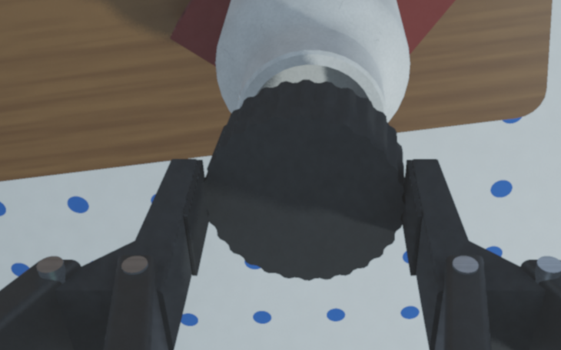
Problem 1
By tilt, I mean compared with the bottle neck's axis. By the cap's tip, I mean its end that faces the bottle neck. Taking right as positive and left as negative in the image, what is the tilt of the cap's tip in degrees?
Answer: 4.6°

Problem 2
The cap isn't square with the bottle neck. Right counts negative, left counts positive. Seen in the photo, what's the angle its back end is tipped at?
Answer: 4.6°
